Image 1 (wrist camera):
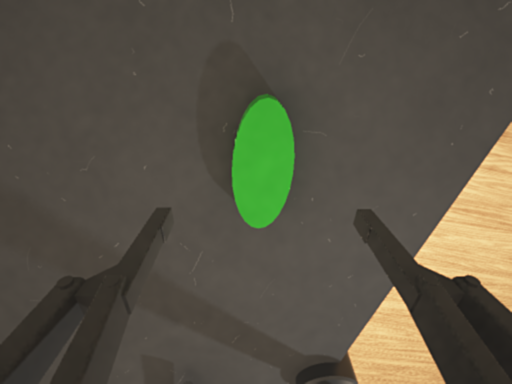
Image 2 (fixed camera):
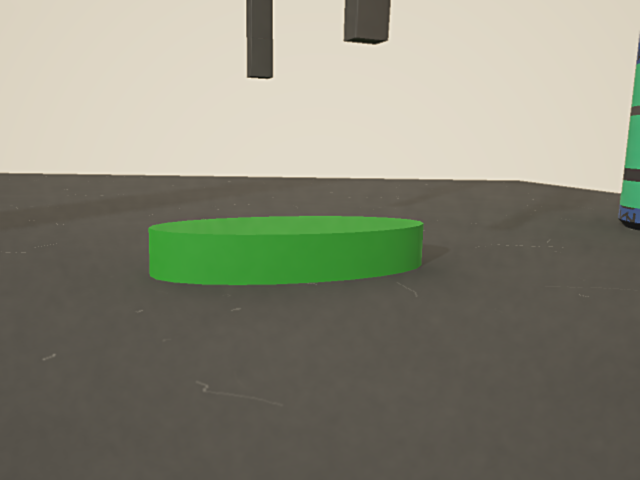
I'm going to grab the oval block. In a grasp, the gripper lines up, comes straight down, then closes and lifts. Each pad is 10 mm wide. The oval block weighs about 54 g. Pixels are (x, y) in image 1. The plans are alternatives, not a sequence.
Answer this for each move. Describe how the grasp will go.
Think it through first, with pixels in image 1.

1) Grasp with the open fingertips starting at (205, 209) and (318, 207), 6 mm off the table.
Way in: clear.
The fingers overlap it by 11 mm from their tips.
Width at the pads: 32 mm
Once gripped, the pads press on it about 20° from head-on.
Weight: about 54 g
Center of mass: (262, 167), 39 mm horizontally from the middle of where it's gripped
The pads can hold that.
Answer: It's held firmly, and lifts cleanly.

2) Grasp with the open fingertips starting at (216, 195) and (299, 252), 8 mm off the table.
Way in: clear.
The fingers overlap it by 8 mm from their tips.
They only catch its edge, so the first finger pushes it aside.
Answer: A finger catches its edge, and pushes it aside.

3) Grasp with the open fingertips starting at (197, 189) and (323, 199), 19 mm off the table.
Way in: clear.
Between the pads: nothing. They close 2 mm short of it.
Answer: The fingers miss it, and close on air.

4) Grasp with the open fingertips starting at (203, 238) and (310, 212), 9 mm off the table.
Way in: clear.
The fingers overlap it by 8 mm from their tips.
They only catch its edge, so the first finger pushes it aside.
Answer: A finger catches its edge, and pushes it aside.

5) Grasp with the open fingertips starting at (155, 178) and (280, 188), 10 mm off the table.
Way in: a finger hits the oval block at (281, 197).
Answer: A finger hits the oval block on the way in.

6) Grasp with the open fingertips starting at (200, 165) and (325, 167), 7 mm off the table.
Way in: clear.
The fingers overlap it by 10 mm from their tips.
Width at the pads: 44 mm
Once gripped, the pads press on it head-on.
Weight: about 54 g
Center of mass: (262, 167), 0 mm horizontally from the middle of where it's gripped
The pads can hold that.
Answer: It's held firmly, and lifts cleanly.

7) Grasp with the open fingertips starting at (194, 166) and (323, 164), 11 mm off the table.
Way in: clear.
The fingers overlap it by 5 mm from their tips.
Width at the pads: 45 mm
Once gripped, the pads press on it head-on.
Weight: about 54 g
Center of mass: (262, 167), 3 mm horizontally from the middle of where it's gripped
The pads can hold that.
Answer: It's held firmly, and lifts cleanly.

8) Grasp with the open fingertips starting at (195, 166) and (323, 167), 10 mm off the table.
Way in: clear.
The fingers overlap it by 7 mm from their tips.
Width at the pads: 44 mm
Once gripped, the pads press on it head-on.
Weight: about 54 g
Center of mass: (262, 167), 1 mm horizontally from the middle of where it's gripped
The pads can hold that.
Answer: It's held firmly, and lifts cleanly.
